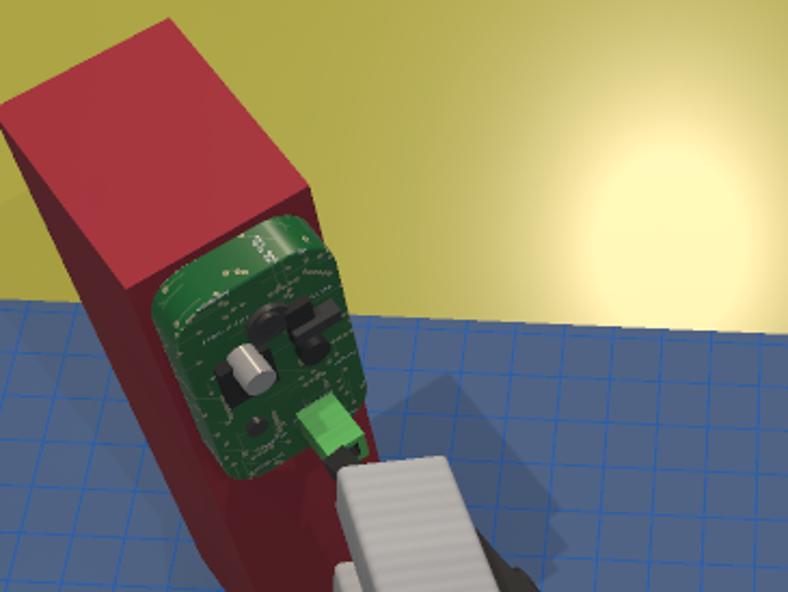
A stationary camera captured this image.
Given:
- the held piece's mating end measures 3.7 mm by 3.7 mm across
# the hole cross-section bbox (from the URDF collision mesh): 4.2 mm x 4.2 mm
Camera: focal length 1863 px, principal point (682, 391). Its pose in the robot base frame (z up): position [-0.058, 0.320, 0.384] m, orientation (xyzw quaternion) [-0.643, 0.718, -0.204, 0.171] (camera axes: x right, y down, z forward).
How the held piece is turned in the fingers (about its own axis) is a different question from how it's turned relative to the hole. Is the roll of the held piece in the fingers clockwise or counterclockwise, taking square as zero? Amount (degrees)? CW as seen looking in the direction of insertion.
Can't tell exactly from this view: somewhere between 17° counterclockwise and 56° counterclockwise. I'd look again from closer, or from another side.
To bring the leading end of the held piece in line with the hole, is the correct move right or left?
Right
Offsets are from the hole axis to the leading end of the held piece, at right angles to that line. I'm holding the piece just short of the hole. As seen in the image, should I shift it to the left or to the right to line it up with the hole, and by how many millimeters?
To the right, 2.1 mm
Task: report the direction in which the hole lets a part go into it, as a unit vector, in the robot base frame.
[0.85, 0.52, 0.00]
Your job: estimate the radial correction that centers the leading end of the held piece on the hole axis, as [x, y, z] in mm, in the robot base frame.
[5.6, -9.1, -46.1]
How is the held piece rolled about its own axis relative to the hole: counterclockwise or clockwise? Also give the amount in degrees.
Can't tell exactly from this view: probably between 31° clockwise and 7° counterclockwise. I'd look again from closer, or from another side.
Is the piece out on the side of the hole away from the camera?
No
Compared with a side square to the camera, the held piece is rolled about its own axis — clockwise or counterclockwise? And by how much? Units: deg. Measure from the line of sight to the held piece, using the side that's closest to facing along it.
Unclear from this view: probably between 41° clockwise and 3° clockwise. I'd look again from closer, or from another side.
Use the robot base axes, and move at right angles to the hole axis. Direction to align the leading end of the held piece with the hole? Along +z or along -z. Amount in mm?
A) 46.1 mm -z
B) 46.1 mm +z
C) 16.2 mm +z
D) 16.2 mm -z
A
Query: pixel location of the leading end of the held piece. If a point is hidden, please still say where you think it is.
(335, 460)
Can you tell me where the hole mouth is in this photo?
(349, 454)
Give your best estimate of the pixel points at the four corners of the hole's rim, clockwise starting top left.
(336, 455), (357, 442), (361, 454), (340, 467)
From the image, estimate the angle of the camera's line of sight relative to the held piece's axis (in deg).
50
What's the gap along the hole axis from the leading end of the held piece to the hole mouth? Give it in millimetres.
24.9 mm
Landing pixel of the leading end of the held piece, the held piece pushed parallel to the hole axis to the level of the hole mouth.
(244, 342)
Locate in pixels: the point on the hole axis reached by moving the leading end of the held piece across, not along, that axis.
(430, 559)
